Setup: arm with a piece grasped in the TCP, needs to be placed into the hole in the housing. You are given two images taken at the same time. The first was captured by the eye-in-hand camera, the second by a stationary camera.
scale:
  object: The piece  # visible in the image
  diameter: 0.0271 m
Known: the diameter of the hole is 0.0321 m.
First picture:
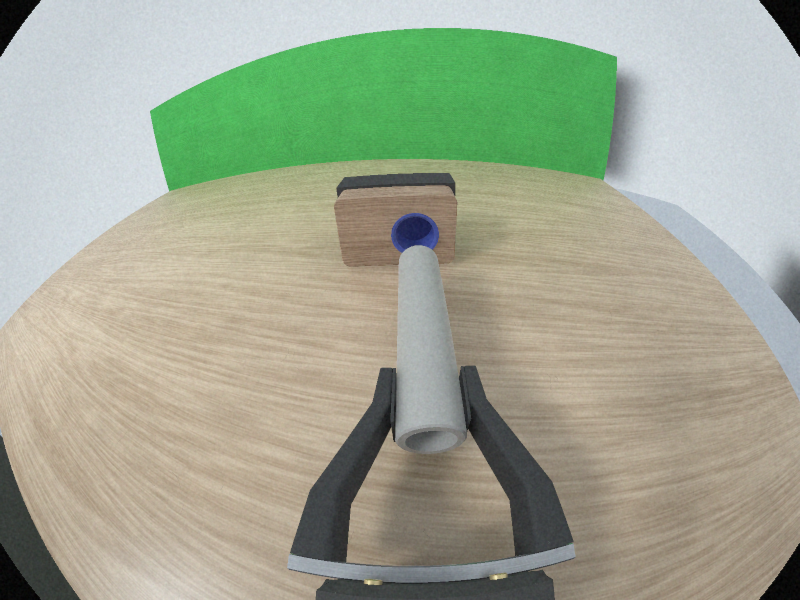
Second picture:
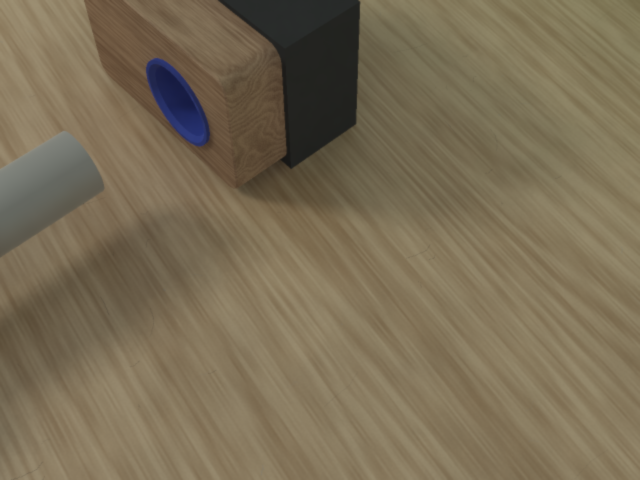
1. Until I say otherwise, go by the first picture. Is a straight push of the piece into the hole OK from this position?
Yes. It's lined up and straight, so slide it straight in.
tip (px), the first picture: (418,262)
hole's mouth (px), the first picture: (415,235)
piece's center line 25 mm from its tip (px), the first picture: (420,283)
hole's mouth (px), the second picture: (175,104)
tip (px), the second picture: (82,161)
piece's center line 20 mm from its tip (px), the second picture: (38,189)
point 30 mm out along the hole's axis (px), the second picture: (114,142)
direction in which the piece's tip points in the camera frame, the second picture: [0.74, -0.55, 0.39]
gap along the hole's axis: 45.1 mm
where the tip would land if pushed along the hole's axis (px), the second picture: (177,103)
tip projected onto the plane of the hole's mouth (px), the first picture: (416,234)
